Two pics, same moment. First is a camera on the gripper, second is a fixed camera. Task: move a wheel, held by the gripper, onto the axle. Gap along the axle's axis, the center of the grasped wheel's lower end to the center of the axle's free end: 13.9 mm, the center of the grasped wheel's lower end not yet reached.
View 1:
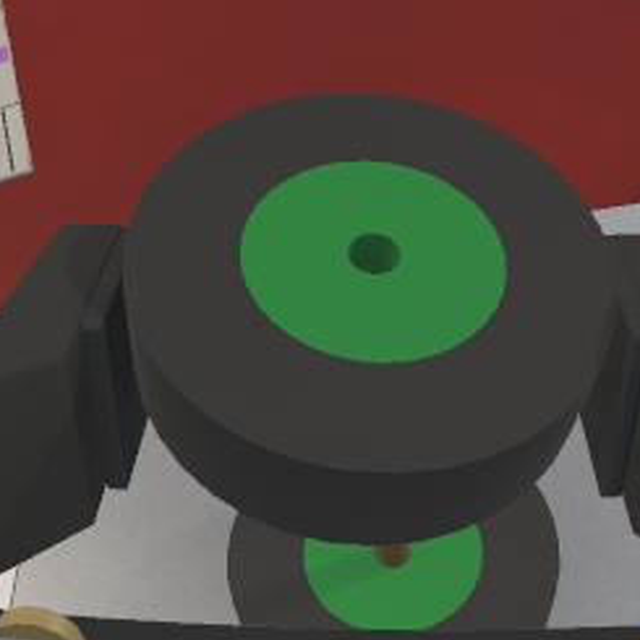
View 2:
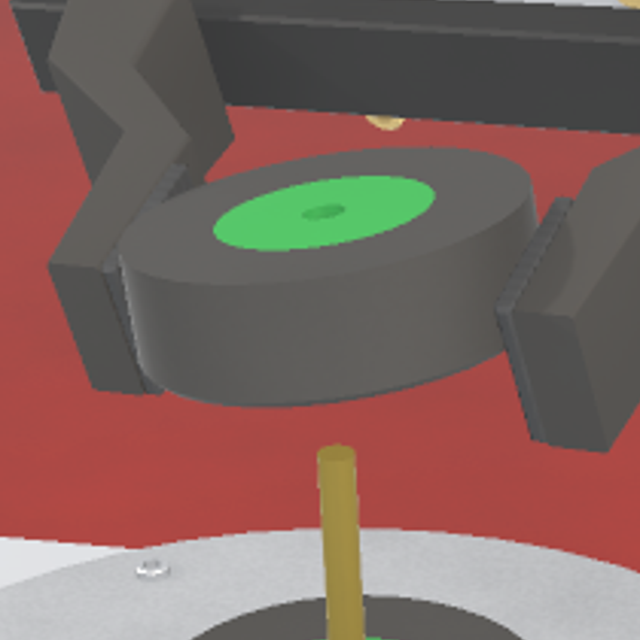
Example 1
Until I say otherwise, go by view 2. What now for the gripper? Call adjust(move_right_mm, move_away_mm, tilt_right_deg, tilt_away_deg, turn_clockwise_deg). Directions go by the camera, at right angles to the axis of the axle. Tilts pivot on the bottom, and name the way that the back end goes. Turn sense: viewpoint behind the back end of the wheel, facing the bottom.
adjust(-1.6, 1.7, 6, -4, 0)

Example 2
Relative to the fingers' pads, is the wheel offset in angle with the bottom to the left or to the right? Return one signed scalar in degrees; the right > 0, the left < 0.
4.8
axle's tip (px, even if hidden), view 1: [387, 434]
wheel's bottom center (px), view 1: [360, 345]
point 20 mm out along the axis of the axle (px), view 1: [382, 309]
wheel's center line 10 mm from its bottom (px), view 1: [371, 275]
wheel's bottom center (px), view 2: [344, 332]
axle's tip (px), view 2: [336, 453]
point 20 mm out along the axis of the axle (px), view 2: [325, 271]
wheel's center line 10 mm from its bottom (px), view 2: [328, 238]
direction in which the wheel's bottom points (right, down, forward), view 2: [0.18, 0.96, 0.22]
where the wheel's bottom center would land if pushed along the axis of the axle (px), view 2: [351, 459]
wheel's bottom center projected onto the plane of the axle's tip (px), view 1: [366, 428]

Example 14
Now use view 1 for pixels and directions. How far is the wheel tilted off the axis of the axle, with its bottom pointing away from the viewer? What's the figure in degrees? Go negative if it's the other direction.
1.3

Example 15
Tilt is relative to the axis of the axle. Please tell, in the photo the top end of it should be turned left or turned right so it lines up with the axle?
left

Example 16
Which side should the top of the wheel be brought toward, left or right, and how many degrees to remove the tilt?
Left, 7.6°
